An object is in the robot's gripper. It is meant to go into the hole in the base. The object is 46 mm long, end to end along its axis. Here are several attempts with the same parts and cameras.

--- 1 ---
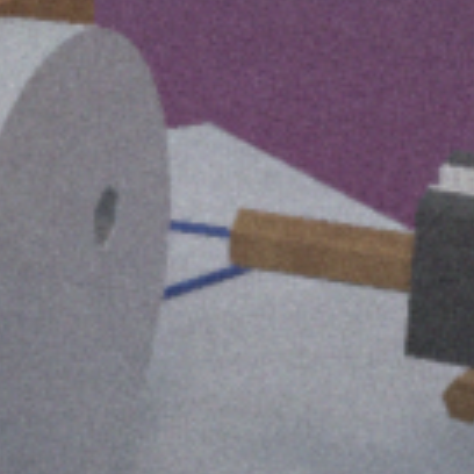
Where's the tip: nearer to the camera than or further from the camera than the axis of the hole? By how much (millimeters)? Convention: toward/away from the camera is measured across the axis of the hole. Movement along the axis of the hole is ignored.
0 mm
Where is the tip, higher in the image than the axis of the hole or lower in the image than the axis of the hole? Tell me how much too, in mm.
0 mm
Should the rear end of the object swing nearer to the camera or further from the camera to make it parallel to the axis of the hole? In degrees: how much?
0.0°
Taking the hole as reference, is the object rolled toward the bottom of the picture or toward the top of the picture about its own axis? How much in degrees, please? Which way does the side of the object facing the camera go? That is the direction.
0.0°
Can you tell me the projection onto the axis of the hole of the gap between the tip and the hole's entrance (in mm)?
22 mm

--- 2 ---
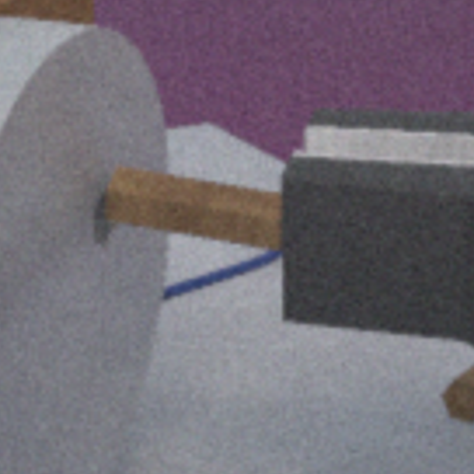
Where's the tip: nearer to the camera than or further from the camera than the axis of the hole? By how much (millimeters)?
nearer, 1 mm
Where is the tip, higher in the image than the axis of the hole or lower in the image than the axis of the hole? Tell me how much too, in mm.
higher, 4 mm
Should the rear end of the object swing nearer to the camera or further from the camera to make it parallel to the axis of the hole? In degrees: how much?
nearer, 0.5°
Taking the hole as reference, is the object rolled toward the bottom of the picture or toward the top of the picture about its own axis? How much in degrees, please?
down, 4.0°
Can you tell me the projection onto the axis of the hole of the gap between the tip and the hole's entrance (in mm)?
2 mm

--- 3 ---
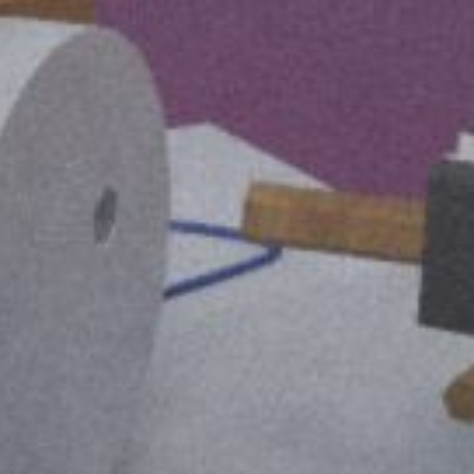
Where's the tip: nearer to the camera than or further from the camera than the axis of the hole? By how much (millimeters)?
nearer, 2 mm
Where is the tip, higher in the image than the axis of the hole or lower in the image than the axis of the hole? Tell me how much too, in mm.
higher, 4 mm
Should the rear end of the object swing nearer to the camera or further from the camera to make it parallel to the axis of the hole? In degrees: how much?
nearer, 2.7°
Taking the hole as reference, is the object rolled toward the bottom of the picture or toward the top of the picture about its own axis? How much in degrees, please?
up, 6.4°
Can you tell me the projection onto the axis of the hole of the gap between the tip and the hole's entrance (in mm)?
24 mm

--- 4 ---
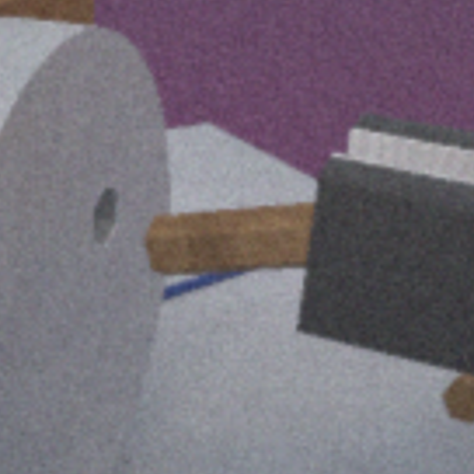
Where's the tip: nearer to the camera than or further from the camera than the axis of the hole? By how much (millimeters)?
nearer, 7 mm
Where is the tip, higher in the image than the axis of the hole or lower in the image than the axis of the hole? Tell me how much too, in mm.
lower, 3 mm
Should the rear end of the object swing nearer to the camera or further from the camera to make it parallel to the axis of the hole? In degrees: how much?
further, 14.8°
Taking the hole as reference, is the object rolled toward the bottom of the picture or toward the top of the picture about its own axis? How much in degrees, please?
0.0°
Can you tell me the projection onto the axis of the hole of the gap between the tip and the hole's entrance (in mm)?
12 mm
